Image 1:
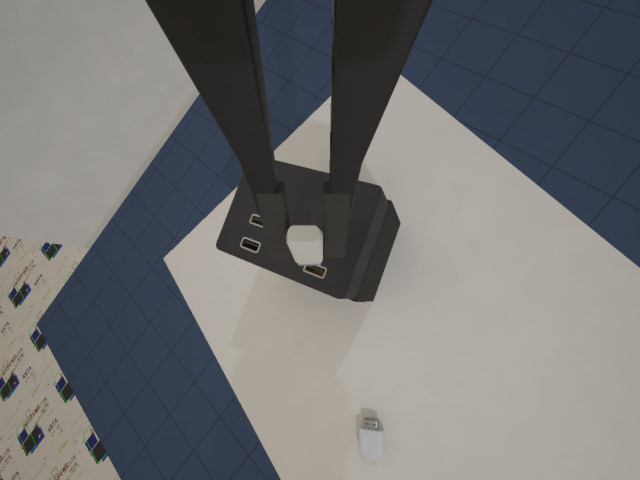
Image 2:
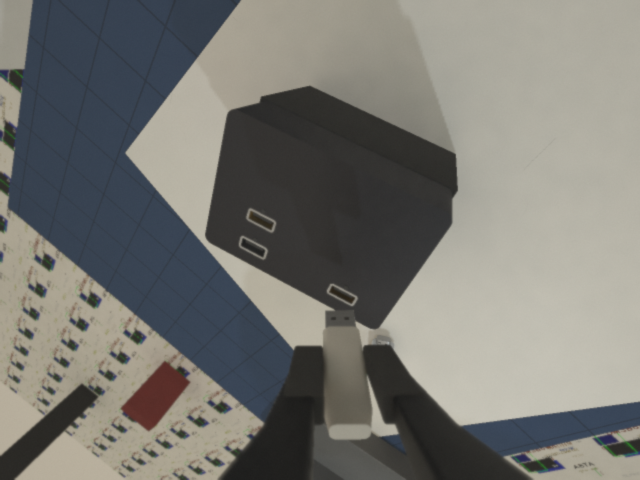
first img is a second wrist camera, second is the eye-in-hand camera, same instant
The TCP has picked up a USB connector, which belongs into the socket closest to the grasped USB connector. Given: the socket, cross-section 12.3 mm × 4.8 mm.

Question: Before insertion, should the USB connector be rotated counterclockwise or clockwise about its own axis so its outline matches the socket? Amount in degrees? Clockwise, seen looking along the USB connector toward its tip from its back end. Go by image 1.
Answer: 22 deg clockwise

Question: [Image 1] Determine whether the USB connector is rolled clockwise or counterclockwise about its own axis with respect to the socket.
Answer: counterclockwise

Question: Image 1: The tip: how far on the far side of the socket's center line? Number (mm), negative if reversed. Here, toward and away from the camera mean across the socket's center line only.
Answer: -2.4

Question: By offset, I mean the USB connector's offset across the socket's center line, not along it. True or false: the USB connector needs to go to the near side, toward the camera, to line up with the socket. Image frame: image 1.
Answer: False

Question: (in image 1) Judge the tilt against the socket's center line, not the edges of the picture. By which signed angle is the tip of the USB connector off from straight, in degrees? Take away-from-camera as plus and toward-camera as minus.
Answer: +17°

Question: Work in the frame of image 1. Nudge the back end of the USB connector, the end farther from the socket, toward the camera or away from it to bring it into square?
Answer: Away from it
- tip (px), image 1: (309, 261)
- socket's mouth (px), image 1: (314, 269)
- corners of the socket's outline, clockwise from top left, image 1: (307, 262), (325, 269), (322, 277), (304, 270)
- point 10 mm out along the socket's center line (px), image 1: (308, 268)
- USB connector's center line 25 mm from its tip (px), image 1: (307, 250)
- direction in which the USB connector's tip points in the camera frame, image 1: [0.00, 0.26, 0.96]
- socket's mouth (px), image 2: (342, 294)
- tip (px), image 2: (339, 314)
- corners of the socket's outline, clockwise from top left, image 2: (332, 285), (355, 297), (351, 304), (328, 292)
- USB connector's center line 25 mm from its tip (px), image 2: (343, 358)
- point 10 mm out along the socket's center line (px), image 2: (335, 308)
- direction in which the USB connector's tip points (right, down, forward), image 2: [0.00, -0.42, 0.91]
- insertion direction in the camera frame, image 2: [0.32, -0.46, 0.83]
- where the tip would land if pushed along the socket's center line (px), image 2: (349, 291)
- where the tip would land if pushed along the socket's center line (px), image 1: (320, 264)
